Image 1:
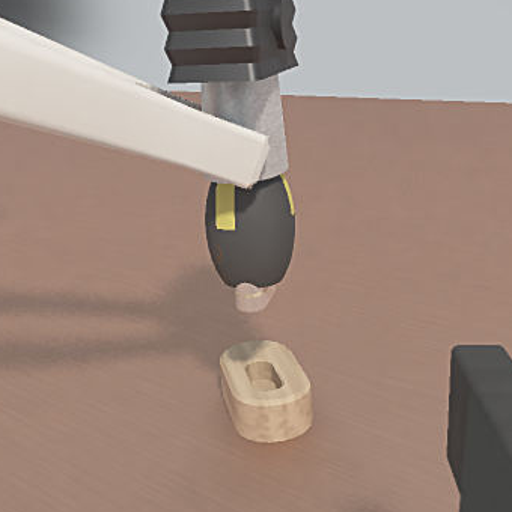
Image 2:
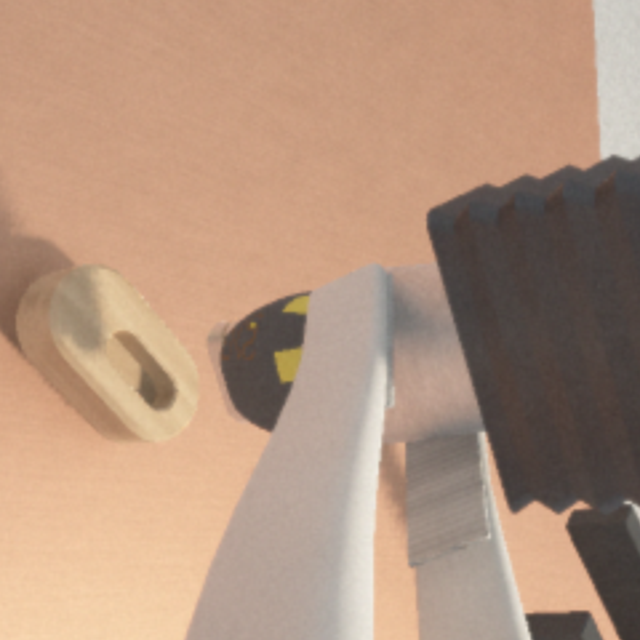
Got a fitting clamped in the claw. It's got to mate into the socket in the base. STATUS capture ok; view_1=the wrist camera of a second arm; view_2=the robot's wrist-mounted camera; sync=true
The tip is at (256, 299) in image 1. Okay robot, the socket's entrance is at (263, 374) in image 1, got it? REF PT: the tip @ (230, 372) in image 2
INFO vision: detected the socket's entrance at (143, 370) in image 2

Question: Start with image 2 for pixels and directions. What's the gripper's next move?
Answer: Roll the fitting 26° counterclockwise, as seen from its rear end. Move the fitting 2 mm up in the image and 1 mm toward the camera. Then guide it straight in.
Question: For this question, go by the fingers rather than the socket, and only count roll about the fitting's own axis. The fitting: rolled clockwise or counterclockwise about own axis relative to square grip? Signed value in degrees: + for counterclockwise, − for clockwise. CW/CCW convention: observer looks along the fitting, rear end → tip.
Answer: -26
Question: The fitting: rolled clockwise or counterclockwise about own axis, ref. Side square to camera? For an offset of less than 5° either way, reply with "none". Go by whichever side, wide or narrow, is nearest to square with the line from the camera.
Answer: counterclockwise
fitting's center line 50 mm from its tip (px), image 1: (243, 119)
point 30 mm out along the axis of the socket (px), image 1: (256, 278)
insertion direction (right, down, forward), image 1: [0.05, 0.95, 0.31]
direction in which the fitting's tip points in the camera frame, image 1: [0.05, 0.95, 0.31]
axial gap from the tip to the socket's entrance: 25 mm
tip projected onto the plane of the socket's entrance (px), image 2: (148, 381)
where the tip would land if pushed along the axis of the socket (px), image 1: (262, 378)
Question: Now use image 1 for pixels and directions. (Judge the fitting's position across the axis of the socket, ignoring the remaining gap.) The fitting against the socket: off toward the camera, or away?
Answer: toward the camera
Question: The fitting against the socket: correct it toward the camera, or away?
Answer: away
